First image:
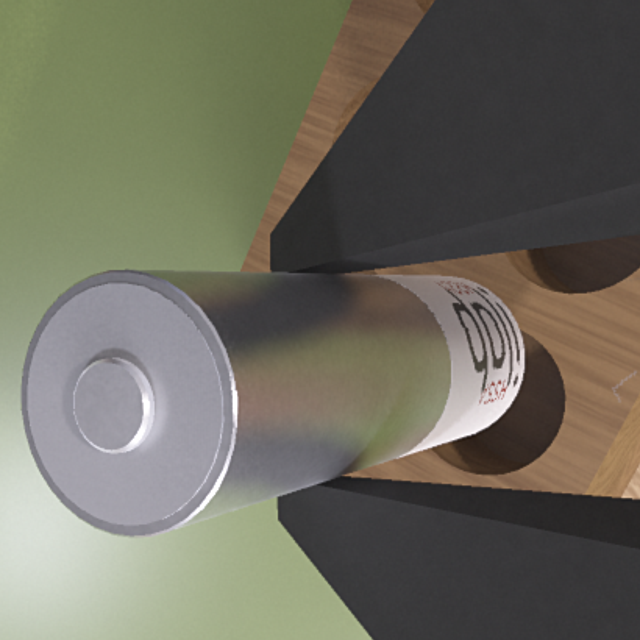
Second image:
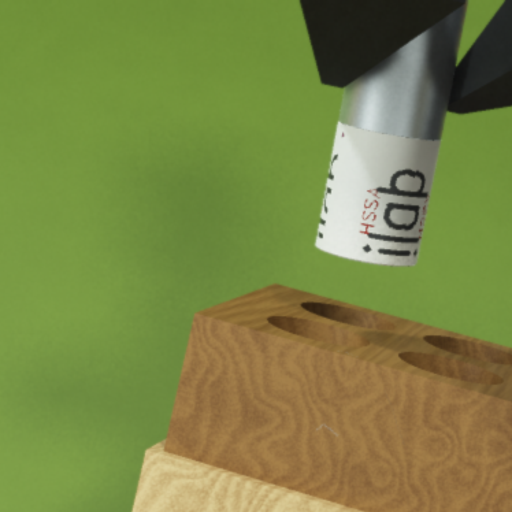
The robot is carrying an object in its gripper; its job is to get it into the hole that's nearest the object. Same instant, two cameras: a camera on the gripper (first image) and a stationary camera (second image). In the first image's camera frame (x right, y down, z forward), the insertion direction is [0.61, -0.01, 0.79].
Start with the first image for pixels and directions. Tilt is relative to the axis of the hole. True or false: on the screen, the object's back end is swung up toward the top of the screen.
False
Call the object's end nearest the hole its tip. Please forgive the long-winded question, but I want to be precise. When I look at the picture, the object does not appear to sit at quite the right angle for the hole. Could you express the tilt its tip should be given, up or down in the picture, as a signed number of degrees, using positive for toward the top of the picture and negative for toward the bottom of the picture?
-3°
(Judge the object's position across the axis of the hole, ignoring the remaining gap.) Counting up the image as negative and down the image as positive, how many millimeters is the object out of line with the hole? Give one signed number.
-5.8 mm
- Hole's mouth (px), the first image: (485, 398)
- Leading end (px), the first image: (442, 357)
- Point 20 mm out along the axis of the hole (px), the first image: (432, 403)
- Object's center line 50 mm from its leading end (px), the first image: (247, 385)
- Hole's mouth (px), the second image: (318, 331)
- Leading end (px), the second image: (365, 255)
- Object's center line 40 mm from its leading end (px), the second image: (403, 60)
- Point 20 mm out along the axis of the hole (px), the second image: (341, 237)
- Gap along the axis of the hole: 17.3 mm
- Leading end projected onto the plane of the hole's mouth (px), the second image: (345, 336)
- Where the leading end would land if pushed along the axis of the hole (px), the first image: (486, 357)
